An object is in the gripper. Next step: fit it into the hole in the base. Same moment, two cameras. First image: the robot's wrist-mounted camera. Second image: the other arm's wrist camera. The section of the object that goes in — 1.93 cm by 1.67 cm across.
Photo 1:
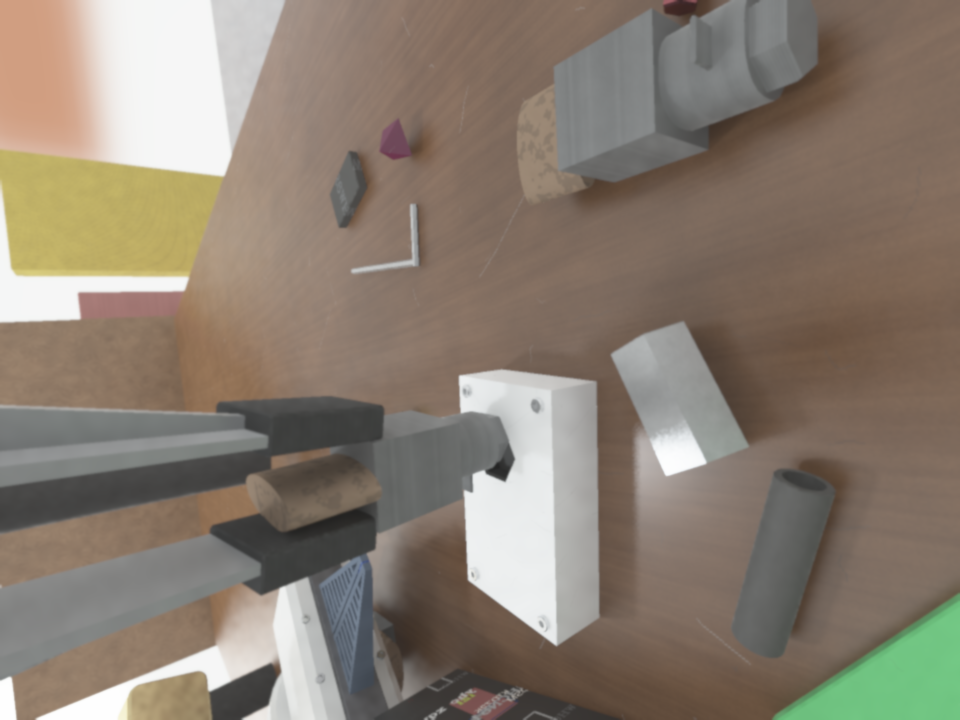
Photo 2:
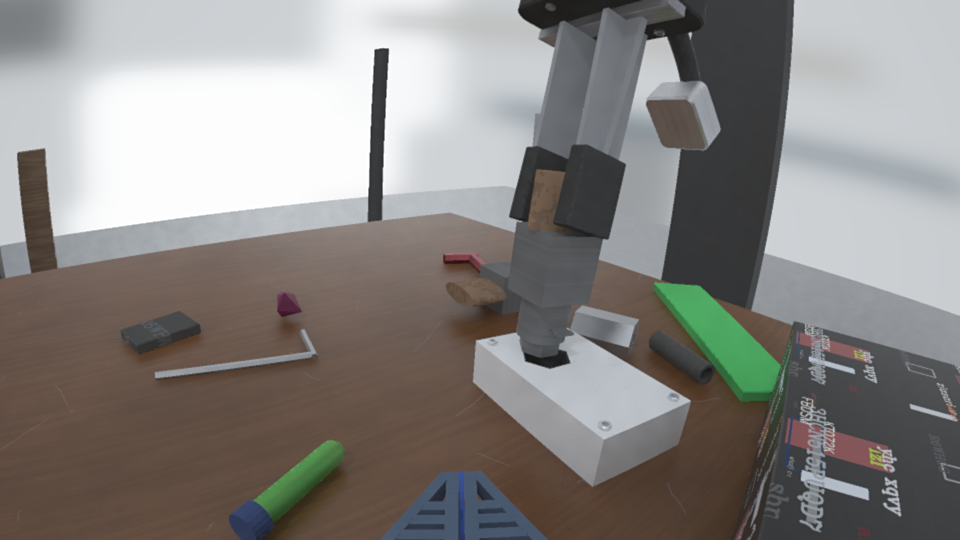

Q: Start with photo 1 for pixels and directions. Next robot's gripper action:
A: Tilt the object's rear end 4° farther from the camera, pivoting on its leading end. Shift the object 0.006 m down in the image and 0.002 m farther from the camera. Then guide it straight in.
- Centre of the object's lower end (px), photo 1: (491, 435)
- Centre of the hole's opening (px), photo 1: (494, 451)
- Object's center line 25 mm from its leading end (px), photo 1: (437, 451)
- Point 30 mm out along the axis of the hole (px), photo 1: (424, 471)
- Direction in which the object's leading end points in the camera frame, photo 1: [0.75, -0.11, 0.66]
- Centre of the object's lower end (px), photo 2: (537, 349)
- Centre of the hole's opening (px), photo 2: (546, 356)
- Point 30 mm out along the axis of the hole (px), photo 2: (554, 293)
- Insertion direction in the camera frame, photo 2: [-0.07, 0.95, 0.31]
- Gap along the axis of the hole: 0.001 m
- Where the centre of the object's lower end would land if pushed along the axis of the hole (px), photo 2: (537, 350)
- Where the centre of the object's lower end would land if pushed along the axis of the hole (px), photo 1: (493, 435)
